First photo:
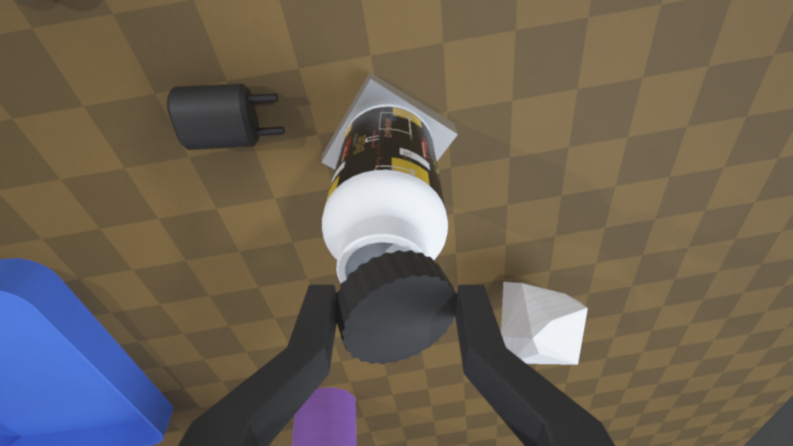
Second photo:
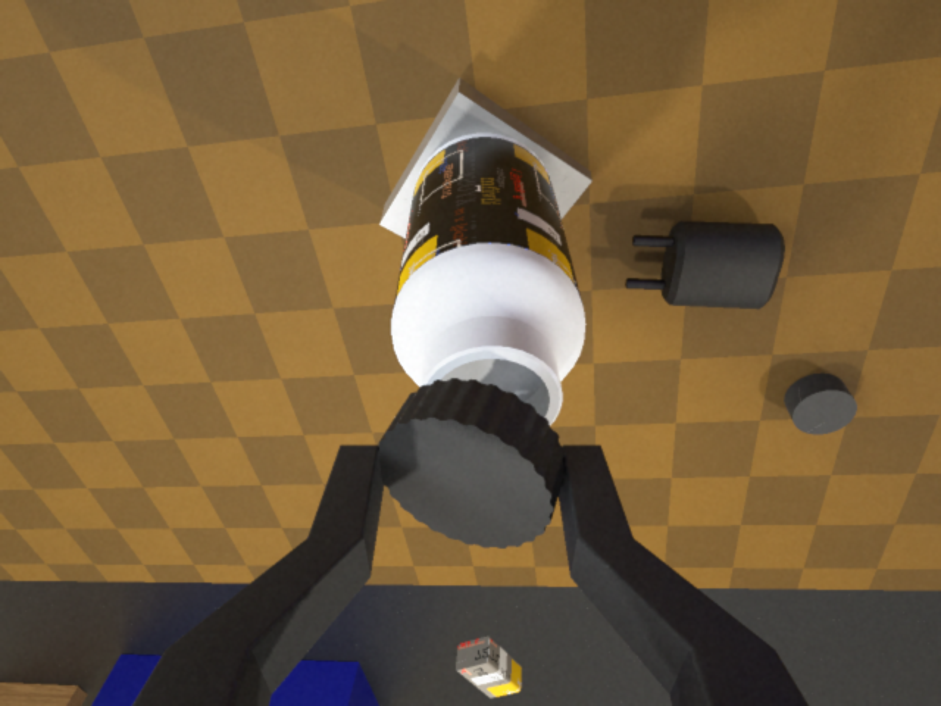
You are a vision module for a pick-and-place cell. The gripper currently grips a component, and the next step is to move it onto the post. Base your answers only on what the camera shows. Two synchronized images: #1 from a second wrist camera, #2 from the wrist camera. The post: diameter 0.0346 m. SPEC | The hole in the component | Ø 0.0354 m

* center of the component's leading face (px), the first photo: x=390, y=296
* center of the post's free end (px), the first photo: x=383, y=272
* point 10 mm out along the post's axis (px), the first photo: x=382, y=291
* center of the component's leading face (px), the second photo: x=479, y=446
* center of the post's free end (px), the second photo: x=490, y=403
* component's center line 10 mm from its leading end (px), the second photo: x=464, y=479
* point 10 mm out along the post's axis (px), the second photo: x=492, y=434
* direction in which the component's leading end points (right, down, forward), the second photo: [0.33, -0.59, 0.74]
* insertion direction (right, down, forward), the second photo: [0.00, -0.64, 0.77]
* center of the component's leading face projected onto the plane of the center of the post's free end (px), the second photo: x=479, y=406
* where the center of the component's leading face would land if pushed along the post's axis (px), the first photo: x=390, y=270
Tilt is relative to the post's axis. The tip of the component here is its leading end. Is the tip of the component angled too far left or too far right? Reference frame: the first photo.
Too far left
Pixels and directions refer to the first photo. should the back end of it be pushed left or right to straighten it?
left
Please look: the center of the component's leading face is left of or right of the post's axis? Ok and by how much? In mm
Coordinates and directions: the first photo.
2.8 mm right
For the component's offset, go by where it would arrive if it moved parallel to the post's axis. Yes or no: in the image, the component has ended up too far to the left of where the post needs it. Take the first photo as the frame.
No
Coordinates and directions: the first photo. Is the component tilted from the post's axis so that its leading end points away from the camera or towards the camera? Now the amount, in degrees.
0 deg
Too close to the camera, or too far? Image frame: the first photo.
Too close.
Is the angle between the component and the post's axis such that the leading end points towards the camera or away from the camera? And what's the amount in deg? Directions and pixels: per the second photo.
1 deg away
